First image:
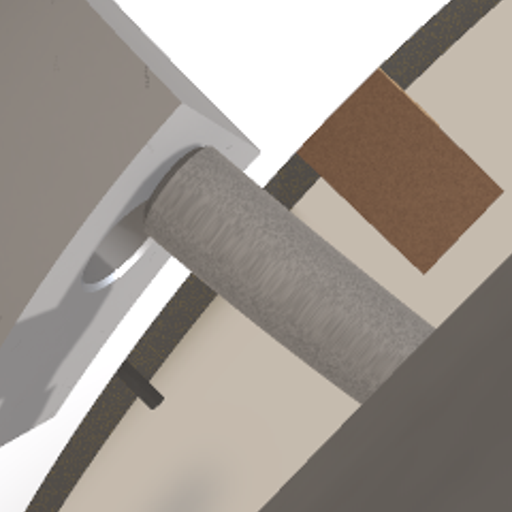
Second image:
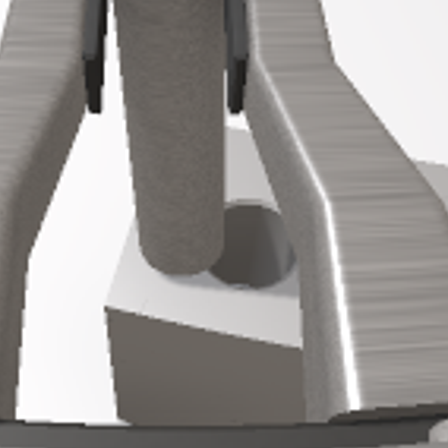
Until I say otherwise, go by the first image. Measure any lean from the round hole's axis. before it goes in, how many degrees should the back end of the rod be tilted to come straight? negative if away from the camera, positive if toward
+4°

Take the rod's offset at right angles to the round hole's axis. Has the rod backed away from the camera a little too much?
No

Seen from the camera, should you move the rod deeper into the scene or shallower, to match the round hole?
Deeper

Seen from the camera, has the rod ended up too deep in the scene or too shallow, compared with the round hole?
Too shallow

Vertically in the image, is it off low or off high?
High

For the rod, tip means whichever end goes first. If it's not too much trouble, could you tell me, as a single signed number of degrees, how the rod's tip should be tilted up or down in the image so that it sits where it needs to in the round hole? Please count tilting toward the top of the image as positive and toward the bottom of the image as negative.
+5°

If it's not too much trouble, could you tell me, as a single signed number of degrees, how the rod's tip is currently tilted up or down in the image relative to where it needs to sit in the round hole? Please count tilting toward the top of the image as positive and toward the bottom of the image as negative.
-5°

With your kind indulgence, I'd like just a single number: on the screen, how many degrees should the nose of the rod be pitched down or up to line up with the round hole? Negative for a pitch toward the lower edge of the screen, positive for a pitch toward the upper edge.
+5°
